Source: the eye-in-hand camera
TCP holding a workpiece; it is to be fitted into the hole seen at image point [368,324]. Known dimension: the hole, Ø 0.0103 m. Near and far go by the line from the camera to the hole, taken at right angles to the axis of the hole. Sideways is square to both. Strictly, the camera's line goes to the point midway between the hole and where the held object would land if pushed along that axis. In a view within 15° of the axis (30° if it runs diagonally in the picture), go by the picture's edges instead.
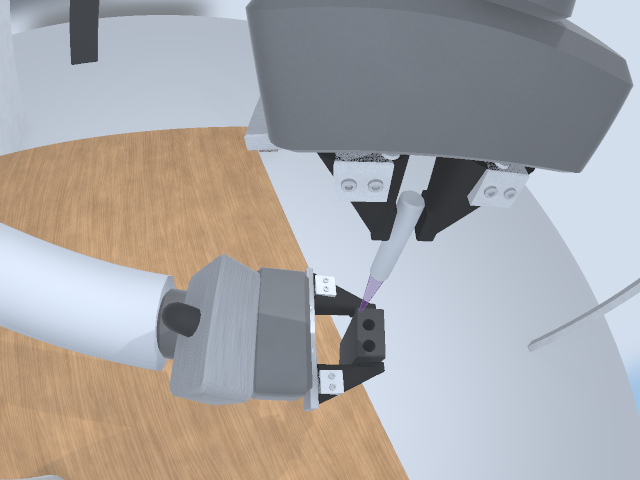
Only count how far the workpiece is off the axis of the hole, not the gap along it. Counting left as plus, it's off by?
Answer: 10.6 mm
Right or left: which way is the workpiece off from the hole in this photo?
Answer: It's off to the left.
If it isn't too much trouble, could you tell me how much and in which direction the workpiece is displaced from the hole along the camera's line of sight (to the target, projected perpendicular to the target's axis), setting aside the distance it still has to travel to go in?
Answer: 7.2 mm toward the camera
